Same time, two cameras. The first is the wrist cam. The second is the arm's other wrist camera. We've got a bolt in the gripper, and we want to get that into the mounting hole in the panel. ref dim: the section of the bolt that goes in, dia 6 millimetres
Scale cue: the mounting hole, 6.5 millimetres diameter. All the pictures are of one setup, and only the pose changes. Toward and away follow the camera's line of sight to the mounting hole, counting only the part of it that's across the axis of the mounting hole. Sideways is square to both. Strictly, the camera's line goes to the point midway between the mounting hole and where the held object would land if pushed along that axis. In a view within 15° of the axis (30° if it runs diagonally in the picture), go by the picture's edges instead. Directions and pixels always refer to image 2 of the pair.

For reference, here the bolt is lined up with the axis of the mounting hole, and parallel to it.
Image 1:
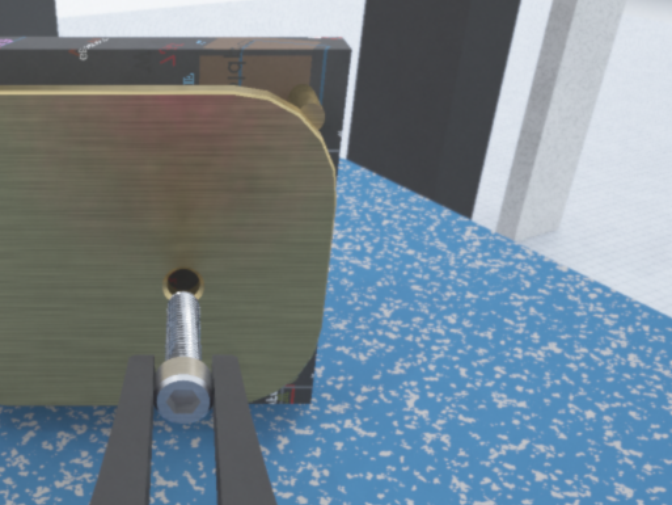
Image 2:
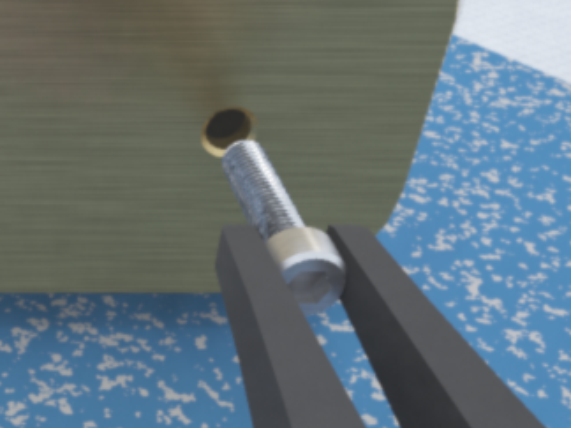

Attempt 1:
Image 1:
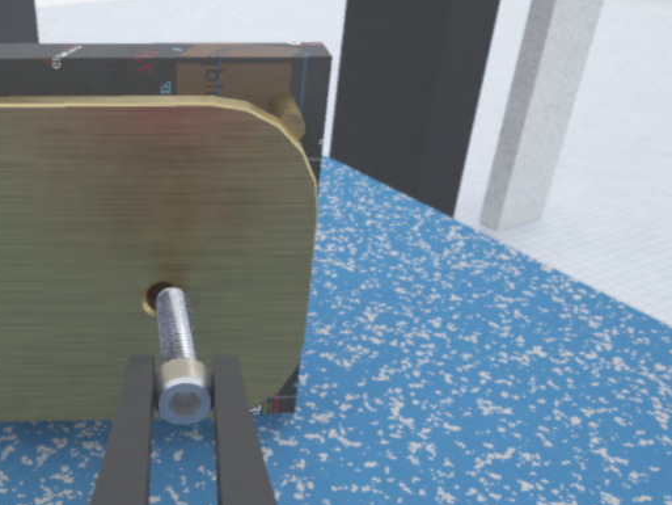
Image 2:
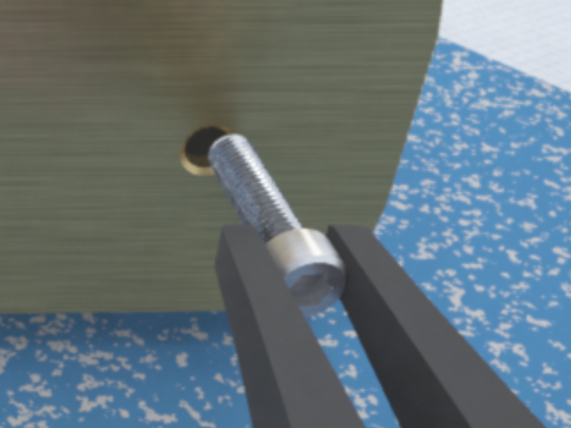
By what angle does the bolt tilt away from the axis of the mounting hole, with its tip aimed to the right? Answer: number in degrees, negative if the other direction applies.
-2
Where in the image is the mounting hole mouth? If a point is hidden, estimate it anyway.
[209, 150]
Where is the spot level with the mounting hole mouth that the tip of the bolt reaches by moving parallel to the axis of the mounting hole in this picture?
[223, 141]

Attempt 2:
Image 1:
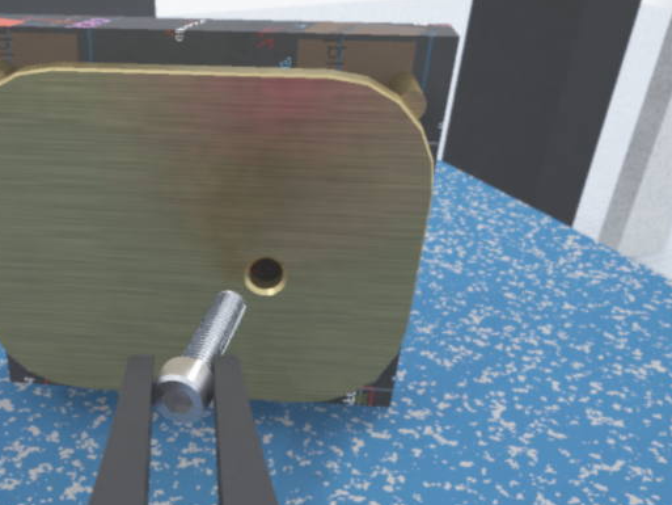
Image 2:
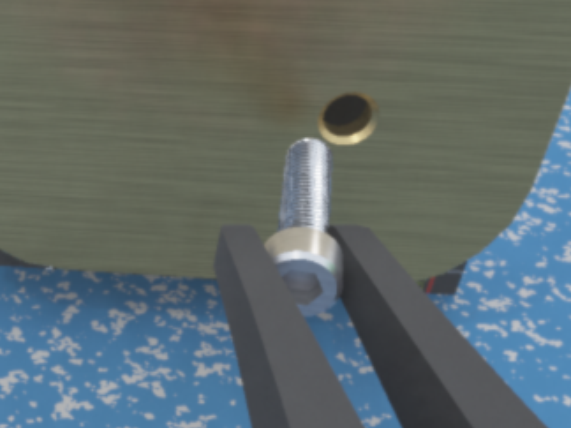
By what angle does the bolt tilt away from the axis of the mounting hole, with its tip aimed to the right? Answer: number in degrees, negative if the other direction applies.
11
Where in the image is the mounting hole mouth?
[348, 118]
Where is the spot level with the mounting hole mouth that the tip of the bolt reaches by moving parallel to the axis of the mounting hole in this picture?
[300, 132]

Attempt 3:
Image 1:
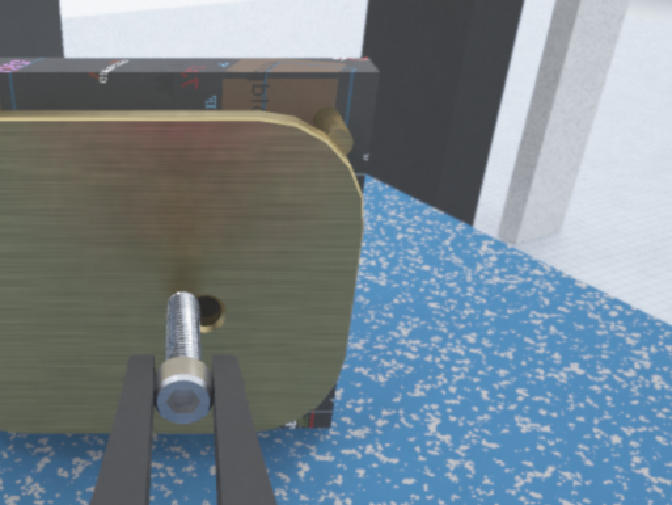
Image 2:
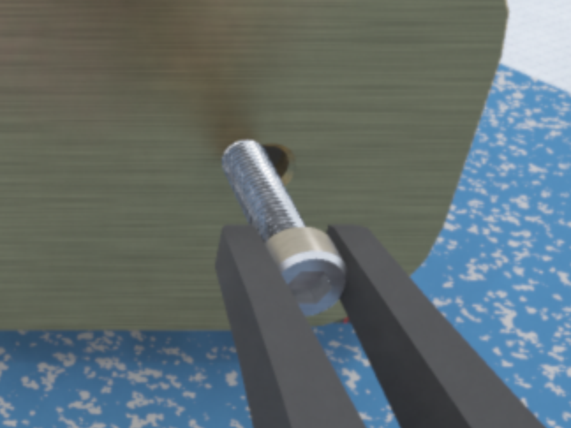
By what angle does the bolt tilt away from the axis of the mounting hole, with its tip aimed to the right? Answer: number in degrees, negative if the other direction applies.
0
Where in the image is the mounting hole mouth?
[266, 169]
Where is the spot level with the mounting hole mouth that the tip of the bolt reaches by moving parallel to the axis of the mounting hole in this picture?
[240, 153]

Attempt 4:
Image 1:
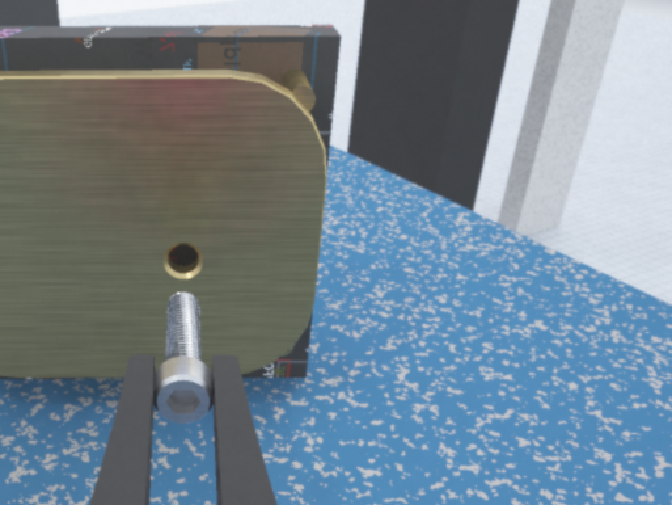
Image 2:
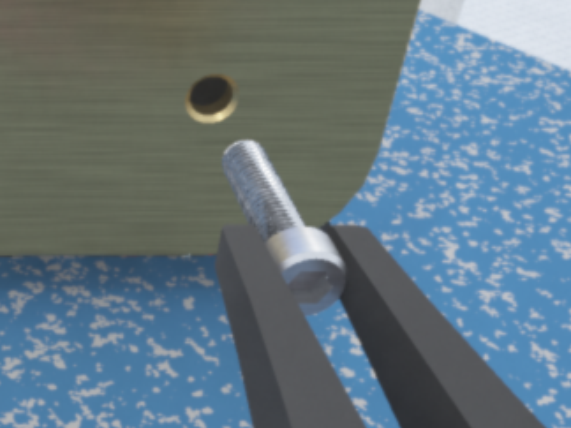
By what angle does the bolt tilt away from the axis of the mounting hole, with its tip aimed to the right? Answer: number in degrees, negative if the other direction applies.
0
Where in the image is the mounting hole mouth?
[212, 98]
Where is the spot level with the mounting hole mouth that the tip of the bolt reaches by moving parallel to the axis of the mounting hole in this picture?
[212, 98]
